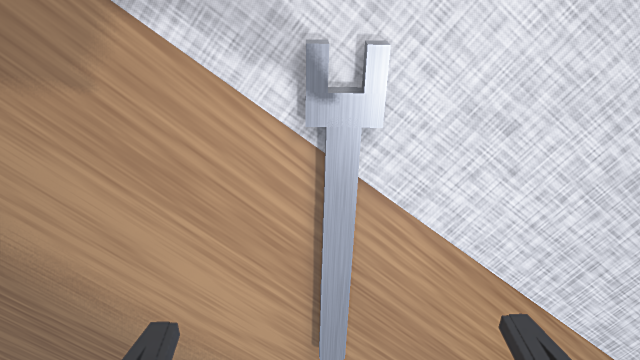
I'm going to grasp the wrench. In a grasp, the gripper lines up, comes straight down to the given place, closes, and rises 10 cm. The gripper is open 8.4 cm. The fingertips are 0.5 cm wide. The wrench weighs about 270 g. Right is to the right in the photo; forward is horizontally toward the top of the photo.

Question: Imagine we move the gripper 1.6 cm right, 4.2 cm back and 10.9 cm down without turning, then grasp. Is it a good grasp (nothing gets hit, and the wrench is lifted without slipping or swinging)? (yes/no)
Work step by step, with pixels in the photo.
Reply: Open fingertips: [275, 226] and [434, 224]
Their height above the table: 0.6 cm
Way in: clear.
The fingers overlap it by 0.3 cm from their tips.
Width at the pads: 1.5 cm
Once gripped, the pads press on it head-on.
Weight: about 270 g
Center of mass: [338, 215], 0.6 cm horizontally from the middle of where it's gripped
The pads can hold that.
Answer: yes
